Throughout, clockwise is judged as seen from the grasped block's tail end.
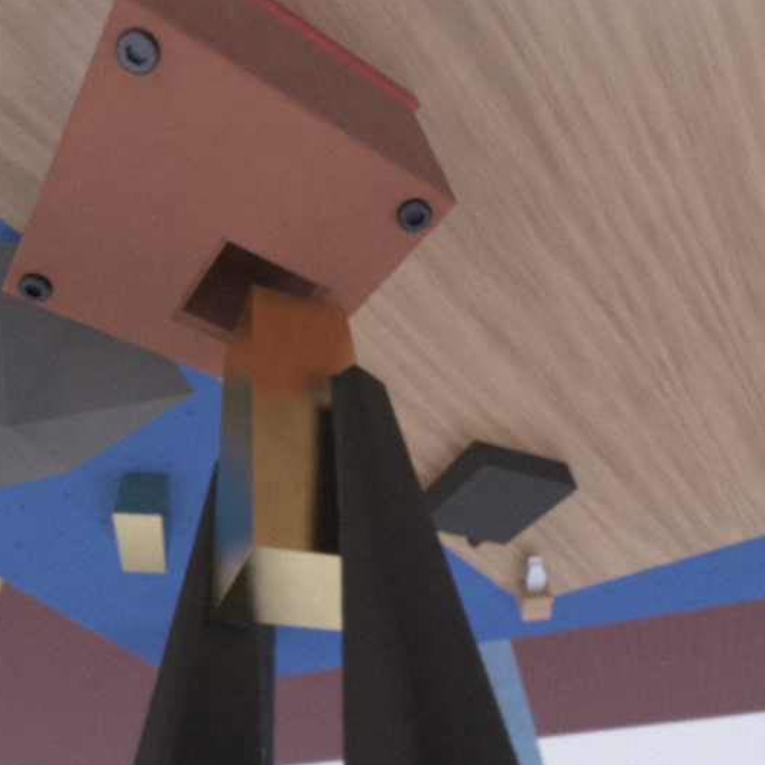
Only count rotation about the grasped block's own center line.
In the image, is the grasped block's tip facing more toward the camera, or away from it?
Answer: Away
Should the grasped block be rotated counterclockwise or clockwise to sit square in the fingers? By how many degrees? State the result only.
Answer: Clockwise, 23°
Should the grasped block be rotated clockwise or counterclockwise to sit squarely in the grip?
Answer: Clockwise
